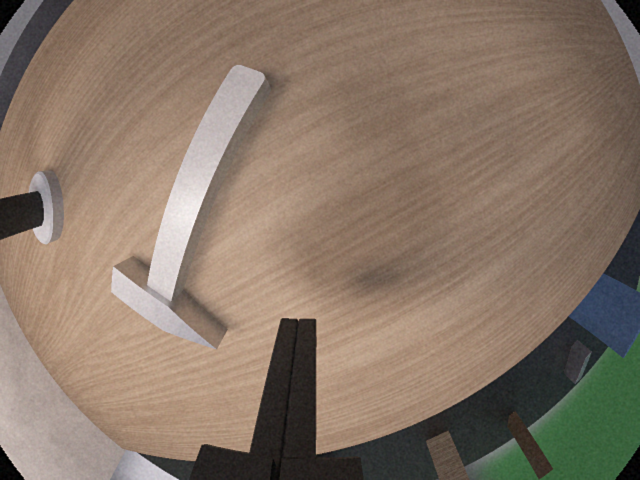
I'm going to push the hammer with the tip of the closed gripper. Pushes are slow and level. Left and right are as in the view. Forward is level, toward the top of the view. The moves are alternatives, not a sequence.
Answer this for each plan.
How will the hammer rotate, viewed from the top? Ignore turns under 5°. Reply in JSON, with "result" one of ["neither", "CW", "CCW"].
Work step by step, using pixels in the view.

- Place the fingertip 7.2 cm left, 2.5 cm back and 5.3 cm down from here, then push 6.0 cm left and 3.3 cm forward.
Center of mass: (159, 291)
Path: (217, 311) to (151, 271)
Looking along the push, its line passes 0.8 cm right of the center of mass.
Pushing on the right turns it counterclockwise.
Answer: {"result": "CCW"}

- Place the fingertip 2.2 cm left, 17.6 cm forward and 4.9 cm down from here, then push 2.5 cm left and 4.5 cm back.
Center of mass: (159, 291)
Path: (270, 42) to (231, 102)
Looking along the push, its line passes 0.1 cm right of the center of mass.
That leaves almost no lever to turn it.
Answer: {"result": "neither"}

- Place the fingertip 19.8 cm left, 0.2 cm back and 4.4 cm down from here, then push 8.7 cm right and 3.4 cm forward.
Center of mass: (159, 291)
Path: (103, 280) to (158, 247)
Looking along the push, its line passes 3.2 cm left of the center of mass.
Pushing on the left turns it clockwise.
Answer: {"result": "CW"}

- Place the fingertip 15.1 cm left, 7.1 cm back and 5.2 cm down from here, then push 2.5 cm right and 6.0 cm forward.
Center of mass: (159, 291)
Path: (159, 343) to (161, 293)
Looking along the push, its line passes 0.2 cm left of the center of mass.
That leaves almost no lever to turn it.
Answer: {"result": "neither"}

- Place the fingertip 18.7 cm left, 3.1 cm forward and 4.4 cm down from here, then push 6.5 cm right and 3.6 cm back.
Center of mass: (159, 291)
Path: (102, 247) to (157, 290)
The line of the push goes through the center of mass.
That leaves almost no lever to turn it.
Answer: {"result": "neither"}
